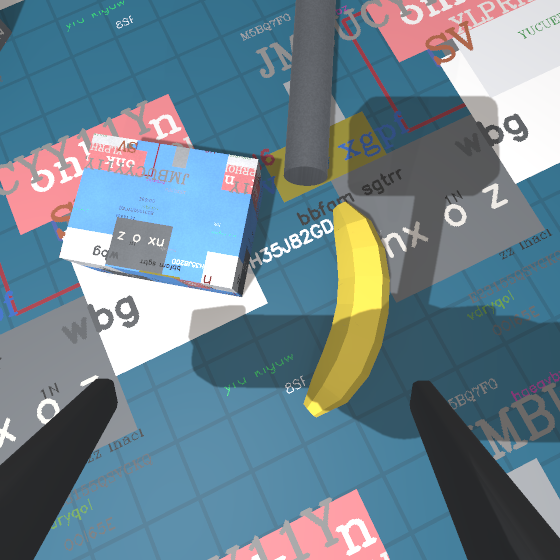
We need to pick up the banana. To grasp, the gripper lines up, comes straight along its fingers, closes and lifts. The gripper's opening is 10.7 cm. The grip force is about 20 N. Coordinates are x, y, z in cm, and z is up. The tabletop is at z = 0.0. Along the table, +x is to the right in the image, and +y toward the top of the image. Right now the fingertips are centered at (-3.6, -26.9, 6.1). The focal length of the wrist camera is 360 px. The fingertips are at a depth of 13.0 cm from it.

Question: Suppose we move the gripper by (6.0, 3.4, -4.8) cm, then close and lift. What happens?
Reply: It's held firmly, and lifts cleanly.

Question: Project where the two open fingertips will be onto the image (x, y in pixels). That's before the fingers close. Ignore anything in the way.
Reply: (281, 309) and (495, 309)

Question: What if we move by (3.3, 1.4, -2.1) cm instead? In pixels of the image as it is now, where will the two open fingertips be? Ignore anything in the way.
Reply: (218, 351) and (473, 352)

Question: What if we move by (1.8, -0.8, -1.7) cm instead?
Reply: (178, 407) and (443, 410)

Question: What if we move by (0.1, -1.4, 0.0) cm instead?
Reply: (114, 432) and (415, 436)
